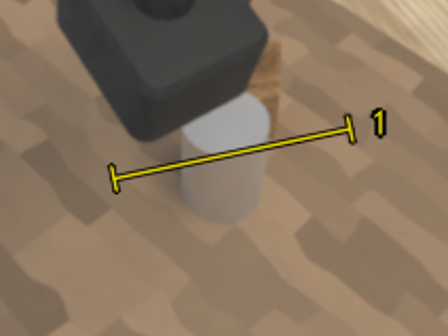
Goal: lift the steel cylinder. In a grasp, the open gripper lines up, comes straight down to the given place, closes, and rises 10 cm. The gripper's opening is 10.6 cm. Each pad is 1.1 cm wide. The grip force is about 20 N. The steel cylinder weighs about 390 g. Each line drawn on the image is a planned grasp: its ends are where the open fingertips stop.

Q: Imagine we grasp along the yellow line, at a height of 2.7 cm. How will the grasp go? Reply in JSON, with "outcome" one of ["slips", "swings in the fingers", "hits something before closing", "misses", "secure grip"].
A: {"outcome": "secure grip"}
